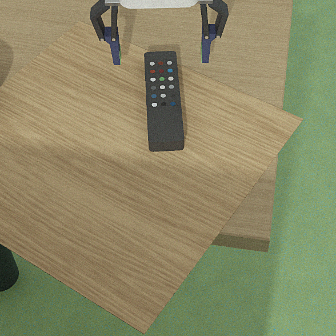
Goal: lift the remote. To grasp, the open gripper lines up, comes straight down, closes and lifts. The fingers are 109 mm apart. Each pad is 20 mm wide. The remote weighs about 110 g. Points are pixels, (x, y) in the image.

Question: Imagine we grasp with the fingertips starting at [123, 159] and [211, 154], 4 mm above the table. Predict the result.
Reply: The fingers miss it, and close on air.
